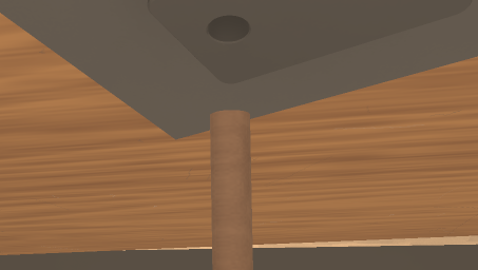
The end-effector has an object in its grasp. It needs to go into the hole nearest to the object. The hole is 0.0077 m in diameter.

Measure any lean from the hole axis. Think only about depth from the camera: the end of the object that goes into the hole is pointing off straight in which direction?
Toward the camera
